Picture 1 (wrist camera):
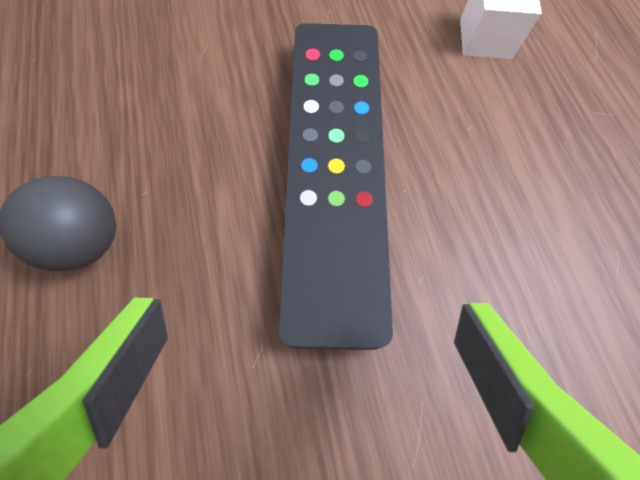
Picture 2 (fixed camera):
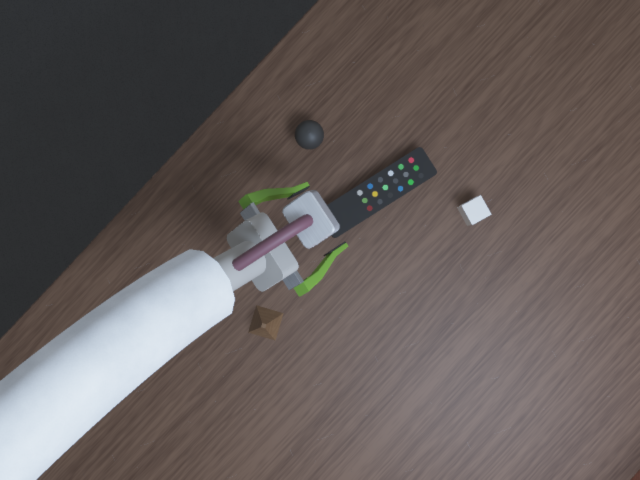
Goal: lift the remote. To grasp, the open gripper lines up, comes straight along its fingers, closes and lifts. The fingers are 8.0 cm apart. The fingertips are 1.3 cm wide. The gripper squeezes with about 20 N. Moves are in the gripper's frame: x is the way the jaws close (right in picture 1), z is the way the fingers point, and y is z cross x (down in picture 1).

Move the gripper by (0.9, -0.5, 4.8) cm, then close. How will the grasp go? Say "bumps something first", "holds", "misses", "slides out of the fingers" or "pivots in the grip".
misses

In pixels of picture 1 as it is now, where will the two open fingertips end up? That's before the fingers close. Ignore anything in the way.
(234, 231) and (440, 235)
